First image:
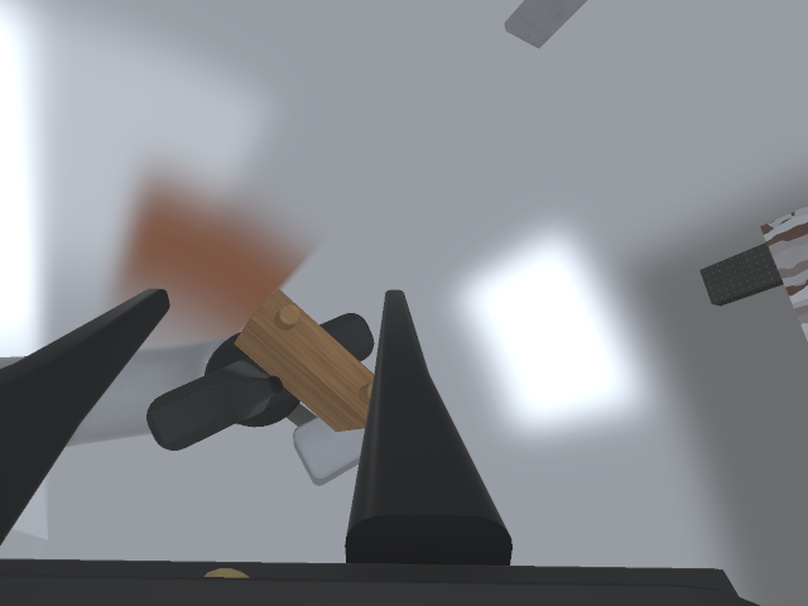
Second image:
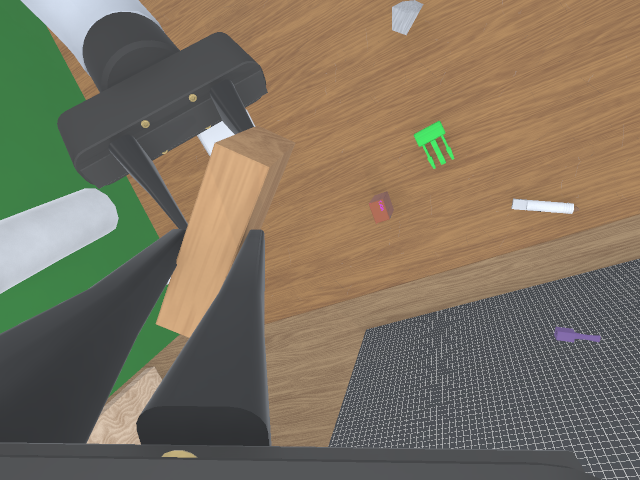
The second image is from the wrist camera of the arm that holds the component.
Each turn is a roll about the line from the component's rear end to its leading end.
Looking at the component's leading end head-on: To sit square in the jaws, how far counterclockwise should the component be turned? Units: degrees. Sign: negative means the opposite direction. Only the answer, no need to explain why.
-24
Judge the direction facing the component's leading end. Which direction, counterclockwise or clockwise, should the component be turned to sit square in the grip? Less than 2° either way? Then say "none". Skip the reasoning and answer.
clockwise
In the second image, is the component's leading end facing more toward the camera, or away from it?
away
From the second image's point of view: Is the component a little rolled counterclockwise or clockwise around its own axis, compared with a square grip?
clockwise
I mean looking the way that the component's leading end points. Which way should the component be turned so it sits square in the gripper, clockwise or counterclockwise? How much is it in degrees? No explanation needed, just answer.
counterclockwise, 24°
